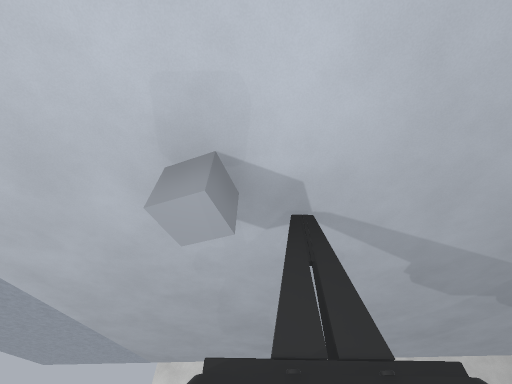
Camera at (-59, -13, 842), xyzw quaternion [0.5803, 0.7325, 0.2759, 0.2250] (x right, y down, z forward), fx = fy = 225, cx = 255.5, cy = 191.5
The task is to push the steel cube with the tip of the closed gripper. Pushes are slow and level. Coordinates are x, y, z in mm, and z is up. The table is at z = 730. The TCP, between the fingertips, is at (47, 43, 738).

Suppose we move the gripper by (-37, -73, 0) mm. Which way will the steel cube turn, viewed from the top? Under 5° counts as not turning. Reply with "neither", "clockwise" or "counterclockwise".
counterclockwise

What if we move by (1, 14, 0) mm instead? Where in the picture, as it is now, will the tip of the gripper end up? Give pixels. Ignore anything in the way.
(320, 220)

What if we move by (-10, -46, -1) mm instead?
(238, 193)
